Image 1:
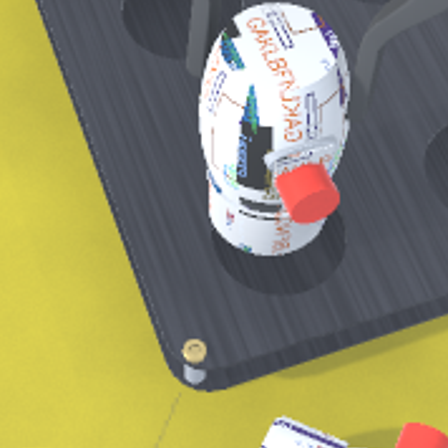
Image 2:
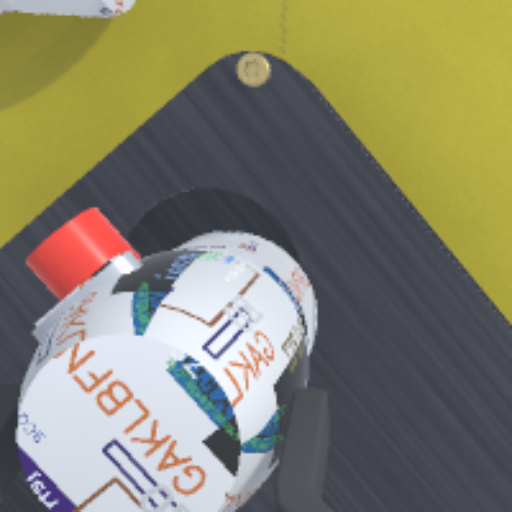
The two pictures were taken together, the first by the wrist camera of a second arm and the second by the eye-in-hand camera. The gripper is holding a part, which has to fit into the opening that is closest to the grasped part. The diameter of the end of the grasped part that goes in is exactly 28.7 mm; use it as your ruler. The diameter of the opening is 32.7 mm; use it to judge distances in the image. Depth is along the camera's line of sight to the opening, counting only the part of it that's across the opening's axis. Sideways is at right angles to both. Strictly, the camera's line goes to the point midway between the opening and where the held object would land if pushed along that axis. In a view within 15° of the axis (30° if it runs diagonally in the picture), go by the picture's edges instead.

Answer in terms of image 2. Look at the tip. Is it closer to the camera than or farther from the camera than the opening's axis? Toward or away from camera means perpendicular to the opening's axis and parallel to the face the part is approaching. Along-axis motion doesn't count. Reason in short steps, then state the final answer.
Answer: Image 2: tip at (233, 314), opening at (207, 284)
Image 1: tip at (267, 208), opening at (279, 233)
Let g be the gap along the axis, d the offset away from image 2's camera, and s the offset downward in image 2
s ≈ 6.4 mm
In image 2 it looks -1.9 mm out along the axis: 0.29 g + 0.95 d - 0.07 s = -1.9
In image 1 it looks 5.7 mm out along the axis: 0.48 g + 0.22 d + 0.85 s = 5.7
Solving: g = 1.4 mm, d = -2.0 mm
Answer: closer

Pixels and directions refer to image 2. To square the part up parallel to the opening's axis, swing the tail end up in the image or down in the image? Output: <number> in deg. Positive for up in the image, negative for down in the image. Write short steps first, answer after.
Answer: Tip at (233, 314)
50 mm back along its center line: (143, 424)
If it were straight, that would be at (122, 380)
The difference has a component of 49.1 px down in the image
At about 9.02 px/mm, that's 49.1 / 9.02 = 5.4 mm
Its tail end leans asin(5.4 / 50) = 6° that way, so its tip points up in the image
Answer: 6
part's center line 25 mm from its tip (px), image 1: (272, 141)
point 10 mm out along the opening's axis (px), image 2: (190, 291)
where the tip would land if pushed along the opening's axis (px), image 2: (235, 312)
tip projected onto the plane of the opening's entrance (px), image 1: (267, 211)
